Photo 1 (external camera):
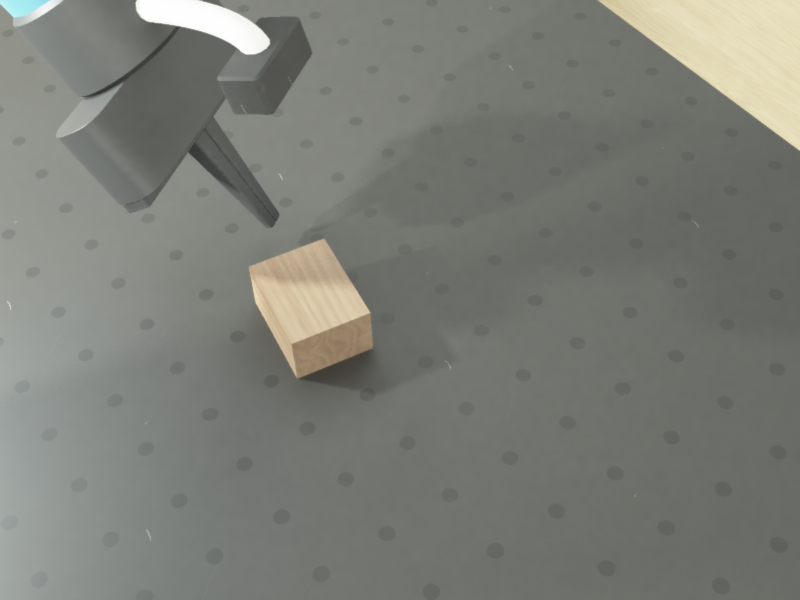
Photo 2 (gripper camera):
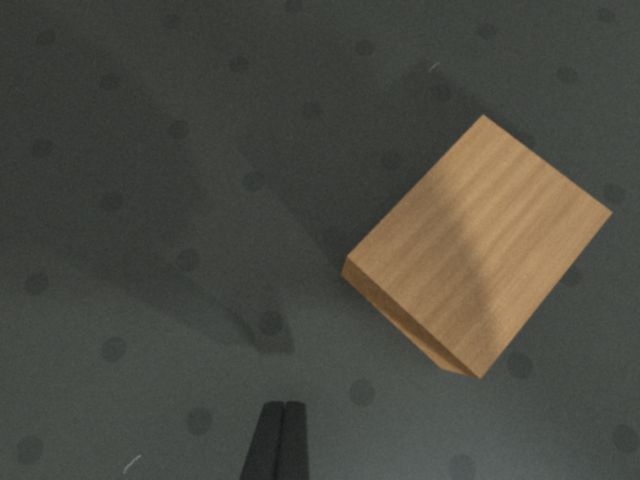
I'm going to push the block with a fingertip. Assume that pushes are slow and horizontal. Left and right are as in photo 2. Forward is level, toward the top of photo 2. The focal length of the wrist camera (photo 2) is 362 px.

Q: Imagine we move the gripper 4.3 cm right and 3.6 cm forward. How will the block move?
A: It slides along with almost no turn.
